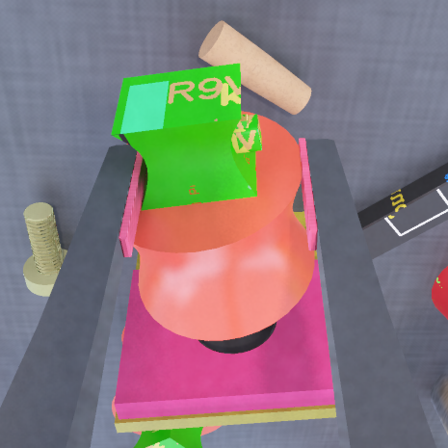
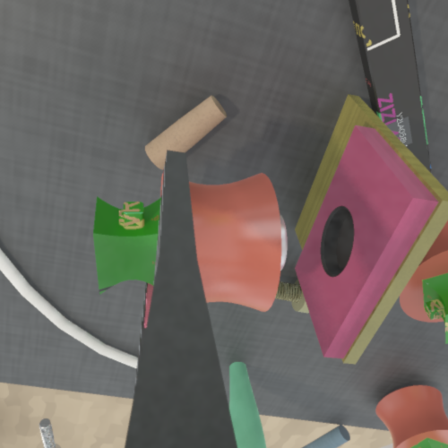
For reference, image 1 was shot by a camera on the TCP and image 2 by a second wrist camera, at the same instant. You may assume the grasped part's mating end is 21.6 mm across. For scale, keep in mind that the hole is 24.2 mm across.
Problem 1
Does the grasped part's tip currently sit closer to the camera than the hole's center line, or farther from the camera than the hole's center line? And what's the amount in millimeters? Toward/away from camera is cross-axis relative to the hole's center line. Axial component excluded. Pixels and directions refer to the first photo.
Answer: 5 mm closer
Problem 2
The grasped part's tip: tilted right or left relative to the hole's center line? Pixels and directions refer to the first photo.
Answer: Right
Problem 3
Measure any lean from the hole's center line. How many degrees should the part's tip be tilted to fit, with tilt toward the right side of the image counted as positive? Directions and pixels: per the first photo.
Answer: -7.1°
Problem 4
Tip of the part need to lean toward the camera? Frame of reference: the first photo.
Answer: Yes
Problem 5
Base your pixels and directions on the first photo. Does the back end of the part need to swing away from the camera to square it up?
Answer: Yes
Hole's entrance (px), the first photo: (234, 317)
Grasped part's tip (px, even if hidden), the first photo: (230, 277)
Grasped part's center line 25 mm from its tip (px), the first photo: (212, 215)
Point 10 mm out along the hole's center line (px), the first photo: (232, 295)
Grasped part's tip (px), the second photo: (277, 242)
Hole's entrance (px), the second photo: (336, 241)
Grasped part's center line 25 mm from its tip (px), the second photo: (206, 243)
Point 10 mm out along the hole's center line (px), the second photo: (310, 238)
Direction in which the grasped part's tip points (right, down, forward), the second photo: [0.99, -0.02, 0.15]
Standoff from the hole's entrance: 24 mm
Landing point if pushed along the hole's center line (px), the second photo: (340, 250)
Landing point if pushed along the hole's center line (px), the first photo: (234, 331)
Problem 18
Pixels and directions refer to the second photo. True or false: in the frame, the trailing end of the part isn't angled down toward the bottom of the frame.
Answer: False
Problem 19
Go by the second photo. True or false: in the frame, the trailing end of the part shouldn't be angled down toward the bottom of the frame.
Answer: True
